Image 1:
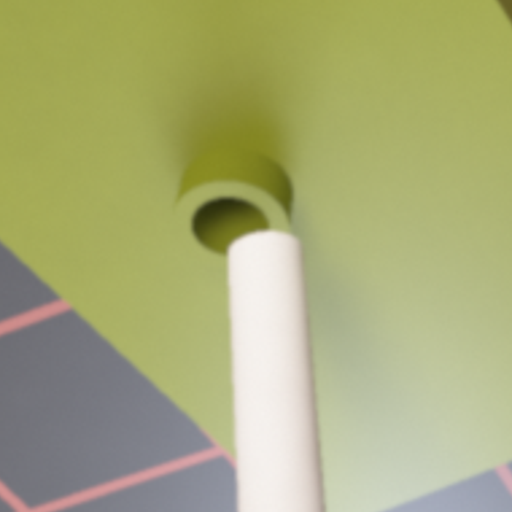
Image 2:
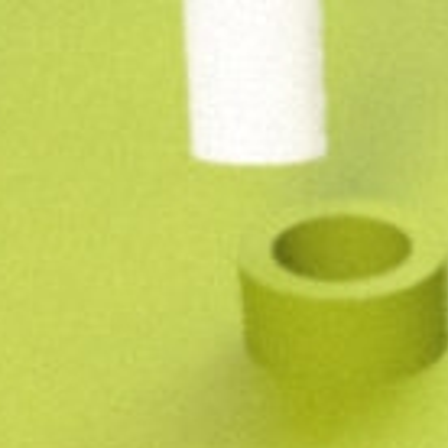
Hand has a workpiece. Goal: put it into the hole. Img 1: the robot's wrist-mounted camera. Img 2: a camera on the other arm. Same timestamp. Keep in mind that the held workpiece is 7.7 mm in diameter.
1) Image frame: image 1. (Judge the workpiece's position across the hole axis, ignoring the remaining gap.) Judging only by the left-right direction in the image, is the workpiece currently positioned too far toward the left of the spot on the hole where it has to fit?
No
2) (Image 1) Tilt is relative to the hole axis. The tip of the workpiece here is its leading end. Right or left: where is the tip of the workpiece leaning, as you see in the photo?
left
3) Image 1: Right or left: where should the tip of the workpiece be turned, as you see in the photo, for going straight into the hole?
right
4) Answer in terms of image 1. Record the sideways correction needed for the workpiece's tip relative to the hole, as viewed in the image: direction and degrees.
Right, 11°
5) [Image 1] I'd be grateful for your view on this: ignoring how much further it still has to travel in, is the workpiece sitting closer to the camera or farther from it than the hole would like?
closer
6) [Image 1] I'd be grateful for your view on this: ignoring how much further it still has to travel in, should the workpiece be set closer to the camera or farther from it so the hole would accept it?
farther
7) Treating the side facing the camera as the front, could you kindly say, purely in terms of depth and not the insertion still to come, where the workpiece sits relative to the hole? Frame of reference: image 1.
In front of it
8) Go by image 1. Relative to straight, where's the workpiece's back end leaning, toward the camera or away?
It's leaning away from the camera.
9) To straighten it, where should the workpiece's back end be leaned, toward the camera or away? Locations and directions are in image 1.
It should be leaned toward the camera.
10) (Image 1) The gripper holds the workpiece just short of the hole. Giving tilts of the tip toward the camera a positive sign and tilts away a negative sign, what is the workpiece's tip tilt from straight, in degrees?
+15°
